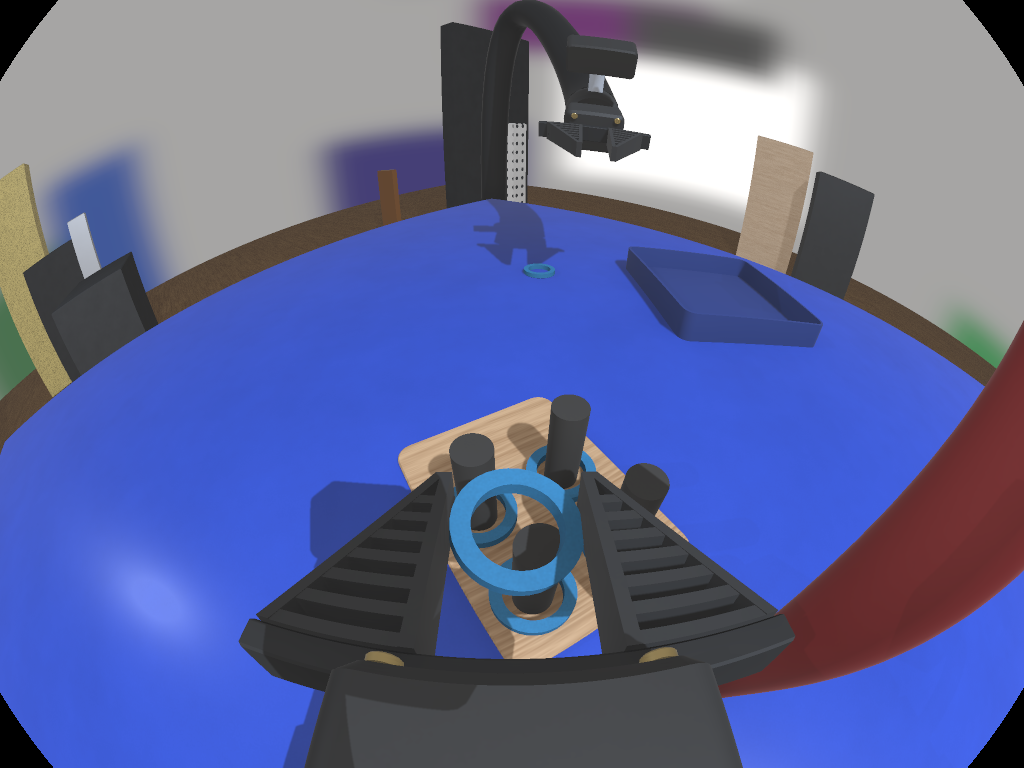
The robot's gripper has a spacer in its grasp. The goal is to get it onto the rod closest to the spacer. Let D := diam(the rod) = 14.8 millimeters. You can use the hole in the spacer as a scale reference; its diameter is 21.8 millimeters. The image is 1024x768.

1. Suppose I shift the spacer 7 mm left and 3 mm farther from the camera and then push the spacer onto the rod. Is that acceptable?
Not yet. That move goes the wrong way. Swing the spacer's top 12° left and 3° farther from the camera, pivoting on its lower end. Shift the spacer 7 mm right and 3 mm farther from the camera. Then slide it straight on.

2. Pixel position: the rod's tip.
x=540, y=546

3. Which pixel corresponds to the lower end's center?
x=515, y=533

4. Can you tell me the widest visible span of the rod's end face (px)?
56 px

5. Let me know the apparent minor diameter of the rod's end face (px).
48 px

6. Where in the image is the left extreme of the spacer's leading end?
x=449, y=520

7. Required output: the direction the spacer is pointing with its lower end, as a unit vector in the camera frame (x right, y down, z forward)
[-0.19, 0.71, 0.68]

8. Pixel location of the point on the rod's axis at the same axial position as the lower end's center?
x=543, y=522

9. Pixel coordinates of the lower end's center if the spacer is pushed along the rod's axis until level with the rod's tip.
x=514, y=555
